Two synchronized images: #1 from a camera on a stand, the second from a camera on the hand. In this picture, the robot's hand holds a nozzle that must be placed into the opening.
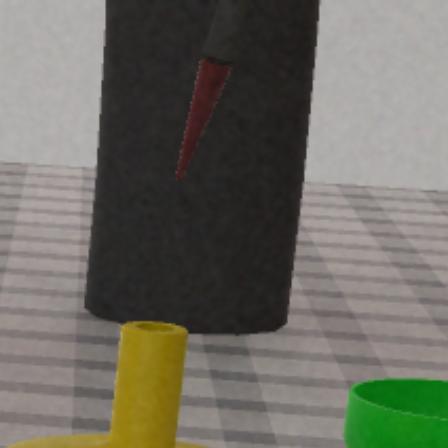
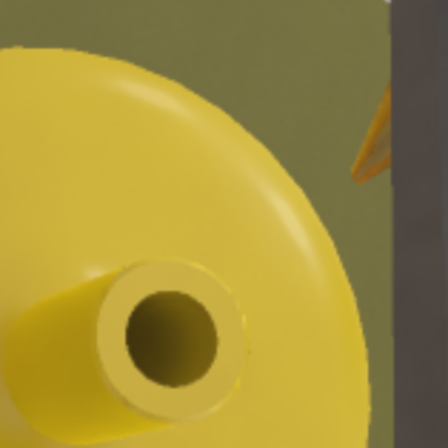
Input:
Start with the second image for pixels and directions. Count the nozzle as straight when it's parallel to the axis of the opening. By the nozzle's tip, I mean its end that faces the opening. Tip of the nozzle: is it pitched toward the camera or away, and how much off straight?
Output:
Away, 7.3°
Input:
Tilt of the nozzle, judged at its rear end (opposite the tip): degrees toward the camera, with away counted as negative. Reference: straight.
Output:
7.3°
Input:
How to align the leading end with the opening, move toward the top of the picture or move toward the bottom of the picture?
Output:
down
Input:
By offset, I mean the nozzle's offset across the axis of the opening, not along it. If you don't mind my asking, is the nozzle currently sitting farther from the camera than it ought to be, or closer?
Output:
farther
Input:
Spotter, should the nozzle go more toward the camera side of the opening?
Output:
Yes
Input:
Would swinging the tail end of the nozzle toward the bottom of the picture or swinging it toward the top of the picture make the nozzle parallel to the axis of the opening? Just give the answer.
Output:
down
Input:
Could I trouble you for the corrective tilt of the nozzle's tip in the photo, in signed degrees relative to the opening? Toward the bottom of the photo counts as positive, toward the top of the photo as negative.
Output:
-9.0°
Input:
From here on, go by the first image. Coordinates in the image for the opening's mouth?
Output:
(155, 327)
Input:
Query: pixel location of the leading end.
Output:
(178, 179)
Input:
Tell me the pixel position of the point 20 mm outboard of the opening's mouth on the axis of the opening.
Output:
(167, 218)
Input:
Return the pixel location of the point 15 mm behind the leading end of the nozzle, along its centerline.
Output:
(205, 96)
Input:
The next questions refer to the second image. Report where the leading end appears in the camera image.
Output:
(359, 175)
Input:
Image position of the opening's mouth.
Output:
(171, 338)
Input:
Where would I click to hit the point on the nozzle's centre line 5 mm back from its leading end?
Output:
(378, 153)
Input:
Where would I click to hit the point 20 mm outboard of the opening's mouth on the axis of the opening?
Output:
(278, 306)
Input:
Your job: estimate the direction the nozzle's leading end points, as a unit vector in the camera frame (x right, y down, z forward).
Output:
[0.00, 0.34, 0.94]
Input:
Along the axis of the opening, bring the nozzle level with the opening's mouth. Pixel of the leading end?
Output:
(201, 237)
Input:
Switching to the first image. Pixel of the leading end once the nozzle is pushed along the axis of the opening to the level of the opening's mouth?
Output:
(160, 335)
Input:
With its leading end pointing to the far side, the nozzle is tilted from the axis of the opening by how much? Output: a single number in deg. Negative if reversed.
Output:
0.8
